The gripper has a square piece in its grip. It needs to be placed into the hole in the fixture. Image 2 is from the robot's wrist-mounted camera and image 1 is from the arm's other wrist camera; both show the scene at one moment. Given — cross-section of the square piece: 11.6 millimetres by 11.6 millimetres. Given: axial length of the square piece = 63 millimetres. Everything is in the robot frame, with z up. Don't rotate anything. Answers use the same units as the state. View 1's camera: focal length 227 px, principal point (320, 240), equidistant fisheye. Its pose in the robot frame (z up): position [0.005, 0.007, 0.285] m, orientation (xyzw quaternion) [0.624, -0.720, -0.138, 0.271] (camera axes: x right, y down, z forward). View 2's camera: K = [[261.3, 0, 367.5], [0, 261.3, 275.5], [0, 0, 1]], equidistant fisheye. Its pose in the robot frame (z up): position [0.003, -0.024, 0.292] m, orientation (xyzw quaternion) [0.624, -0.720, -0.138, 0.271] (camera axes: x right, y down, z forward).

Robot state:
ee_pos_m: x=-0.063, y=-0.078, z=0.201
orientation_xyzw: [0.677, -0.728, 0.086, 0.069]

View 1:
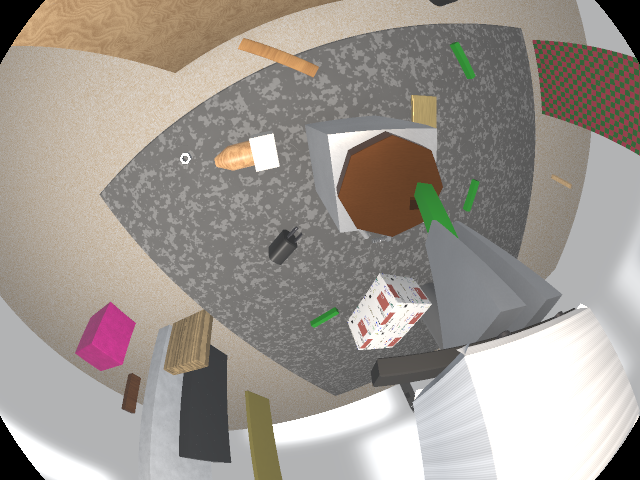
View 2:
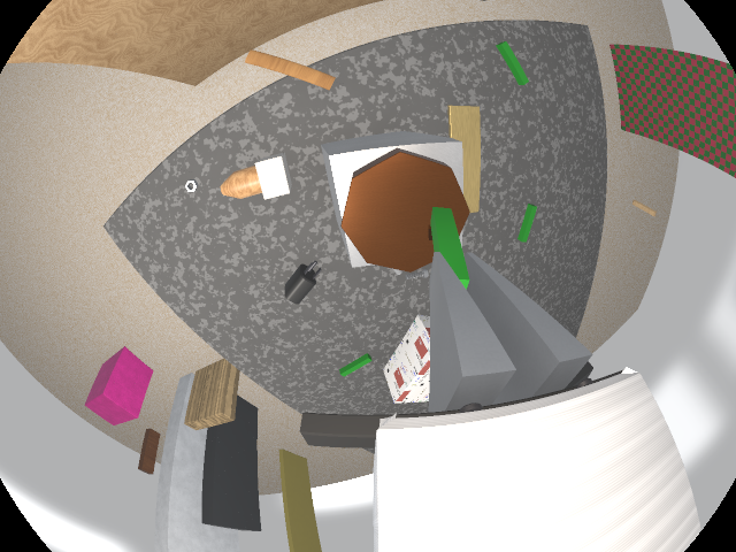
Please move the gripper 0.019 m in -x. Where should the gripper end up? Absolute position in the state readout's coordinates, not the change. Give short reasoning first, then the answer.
Now at x=-0.063, y=-0.078, z=0.201
Move by x=-0.019, y=0.000, z=0.000
x: -0.063 - 0.019 = -0.082
y: -0.078 + 0.000 = -0.078
z: 0.201 + 0.000 = 0.201
Answer: x=-0.082, y=-0.078, z=0.201

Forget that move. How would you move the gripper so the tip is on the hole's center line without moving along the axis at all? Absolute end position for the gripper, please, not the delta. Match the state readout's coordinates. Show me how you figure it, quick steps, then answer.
Now at x=-0.063, y=-0.078, z=0.201
Move by x=-0.016, y=-0.001, z=0.000
x: -0.063 - 0.016 = -0.079
y: -0.078 - 0.001 = -0.079
z: 0.201 + 0.000 = 0.201
Answer: x=-0.079, y=-0.079, z=0.201
